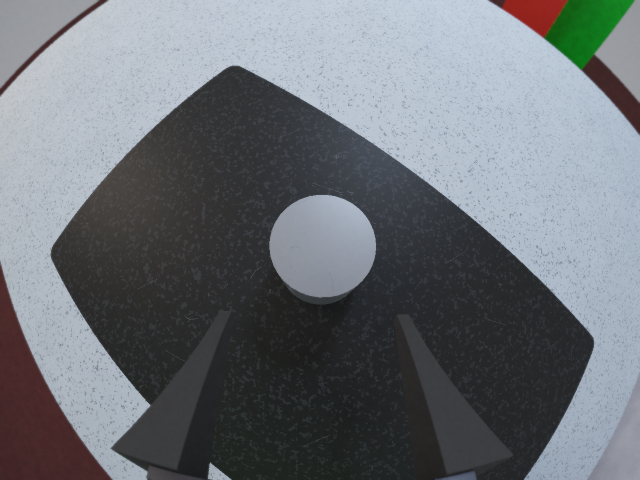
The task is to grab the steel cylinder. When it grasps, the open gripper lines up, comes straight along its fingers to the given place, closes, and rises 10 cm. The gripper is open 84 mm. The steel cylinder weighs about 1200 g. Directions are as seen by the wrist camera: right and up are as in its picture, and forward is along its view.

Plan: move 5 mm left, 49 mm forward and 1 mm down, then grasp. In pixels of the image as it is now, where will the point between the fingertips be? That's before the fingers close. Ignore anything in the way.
(307, 299)

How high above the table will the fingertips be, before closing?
15 mm

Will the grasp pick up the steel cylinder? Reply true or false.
false
